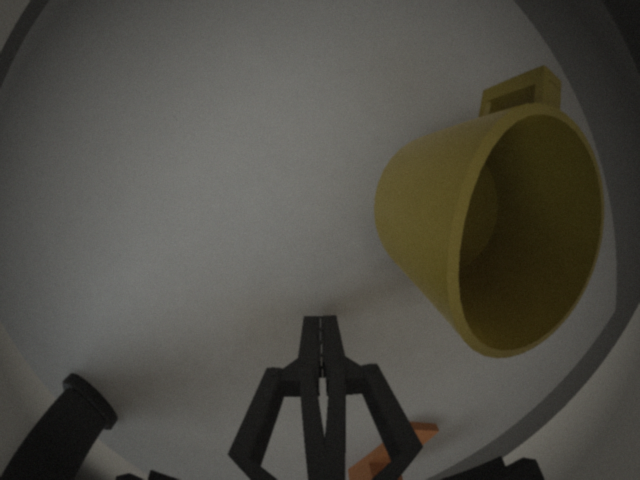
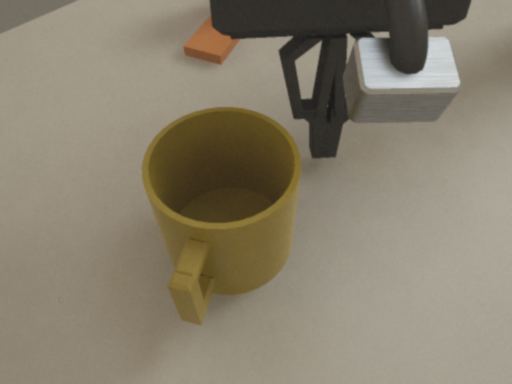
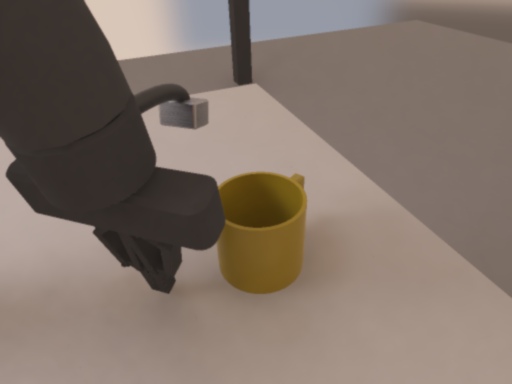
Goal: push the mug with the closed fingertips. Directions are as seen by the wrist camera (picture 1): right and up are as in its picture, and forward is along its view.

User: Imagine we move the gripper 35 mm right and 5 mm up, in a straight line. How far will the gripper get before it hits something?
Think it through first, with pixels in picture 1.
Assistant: Path of the gripper's tip: (320, 325) to (380, 315)
Height above the table: 9 mm to 9 mm
Nothing is in the way.
Answer: All the way

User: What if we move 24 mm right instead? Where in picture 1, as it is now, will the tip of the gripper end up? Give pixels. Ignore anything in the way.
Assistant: (360, 324)
